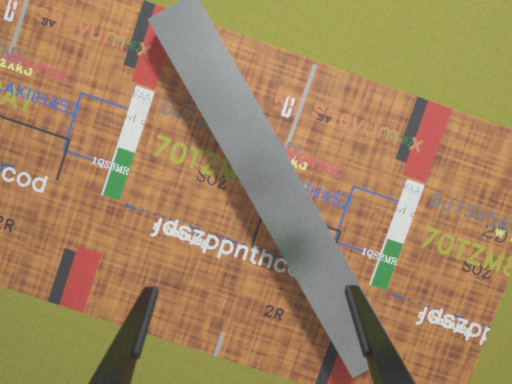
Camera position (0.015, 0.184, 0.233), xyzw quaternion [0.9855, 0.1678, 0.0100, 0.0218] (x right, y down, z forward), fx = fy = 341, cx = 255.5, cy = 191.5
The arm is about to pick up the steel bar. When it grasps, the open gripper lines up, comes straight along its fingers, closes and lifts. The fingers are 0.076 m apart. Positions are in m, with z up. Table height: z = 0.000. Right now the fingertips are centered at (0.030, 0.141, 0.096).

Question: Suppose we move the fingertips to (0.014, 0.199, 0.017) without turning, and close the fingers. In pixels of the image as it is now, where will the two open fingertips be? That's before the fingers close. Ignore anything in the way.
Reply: (197, 153) and (318, 153)

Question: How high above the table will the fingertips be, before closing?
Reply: 0.017 m

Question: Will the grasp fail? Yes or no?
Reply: Yes
